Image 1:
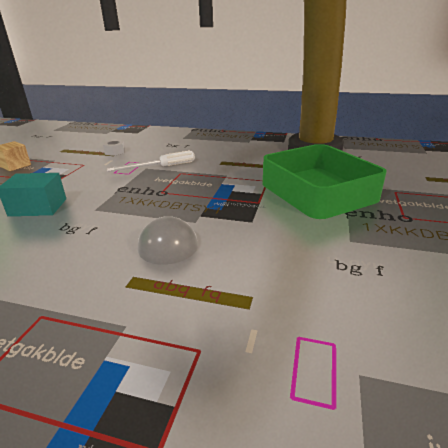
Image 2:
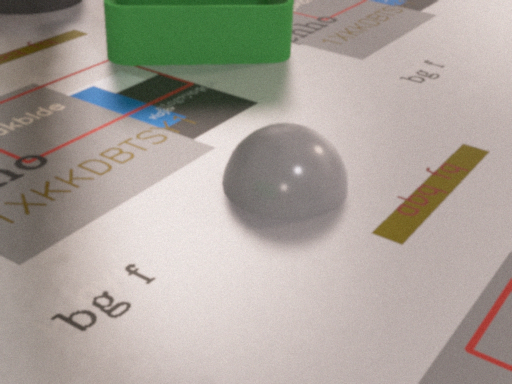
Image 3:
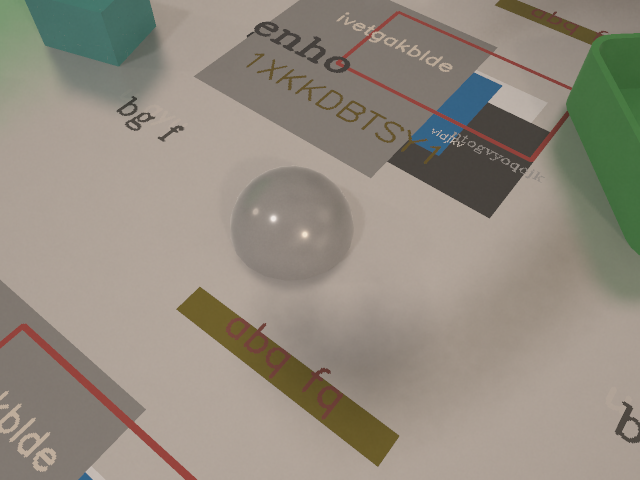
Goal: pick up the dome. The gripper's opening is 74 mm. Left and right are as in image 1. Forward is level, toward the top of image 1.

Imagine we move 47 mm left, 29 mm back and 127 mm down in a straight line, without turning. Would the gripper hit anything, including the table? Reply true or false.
false
